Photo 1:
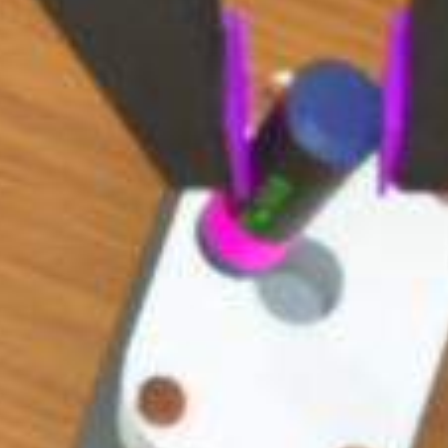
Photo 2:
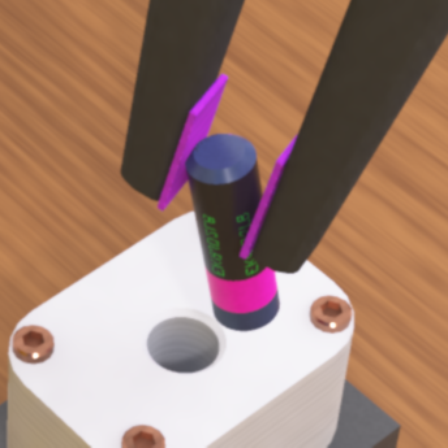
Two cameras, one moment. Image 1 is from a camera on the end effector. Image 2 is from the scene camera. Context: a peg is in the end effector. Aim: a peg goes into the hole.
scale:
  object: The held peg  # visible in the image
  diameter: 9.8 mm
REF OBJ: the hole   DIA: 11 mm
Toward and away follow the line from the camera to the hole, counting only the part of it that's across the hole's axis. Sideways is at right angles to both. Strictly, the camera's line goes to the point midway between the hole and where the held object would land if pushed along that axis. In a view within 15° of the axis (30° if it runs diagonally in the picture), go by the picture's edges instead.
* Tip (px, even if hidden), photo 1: [233, 241]
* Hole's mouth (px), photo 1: [301, 278]
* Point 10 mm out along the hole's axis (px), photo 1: [315, 252]
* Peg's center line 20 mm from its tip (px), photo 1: [293, 165]
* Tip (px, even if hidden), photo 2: [247, 312]
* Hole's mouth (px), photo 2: [183, 340]
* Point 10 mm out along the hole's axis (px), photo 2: [187, 297]
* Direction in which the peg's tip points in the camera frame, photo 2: [0.18, 0.74, 0.65]
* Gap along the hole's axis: 12.5 mm
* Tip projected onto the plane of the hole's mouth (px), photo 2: [240, 366]
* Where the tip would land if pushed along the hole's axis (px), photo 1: [221, 274]

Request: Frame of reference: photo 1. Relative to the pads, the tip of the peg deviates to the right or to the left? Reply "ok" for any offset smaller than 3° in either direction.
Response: Left

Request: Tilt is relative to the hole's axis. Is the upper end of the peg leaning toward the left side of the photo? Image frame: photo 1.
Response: No

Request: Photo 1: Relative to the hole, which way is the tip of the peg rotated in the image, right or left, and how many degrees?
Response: Left, 8.4 degrees

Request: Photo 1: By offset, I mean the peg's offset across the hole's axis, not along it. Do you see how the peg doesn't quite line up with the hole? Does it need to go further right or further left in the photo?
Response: It needs to go further right.

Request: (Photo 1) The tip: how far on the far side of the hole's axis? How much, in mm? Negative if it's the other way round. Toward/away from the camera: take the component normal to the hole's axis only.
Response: -3.8

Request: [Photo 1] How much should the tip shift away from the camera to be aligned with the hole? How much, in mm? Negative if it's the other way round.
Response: 3.8

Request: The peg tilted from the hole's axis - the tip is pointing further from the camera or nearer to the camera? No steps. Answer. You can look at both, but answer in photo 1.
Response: Nearer

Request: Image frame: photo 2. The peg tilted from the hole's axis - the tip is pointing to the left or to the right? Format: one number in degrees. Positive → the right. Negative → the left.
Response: 11.4

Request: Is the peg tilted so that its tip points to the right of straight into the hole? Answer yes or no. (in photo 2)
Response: yes
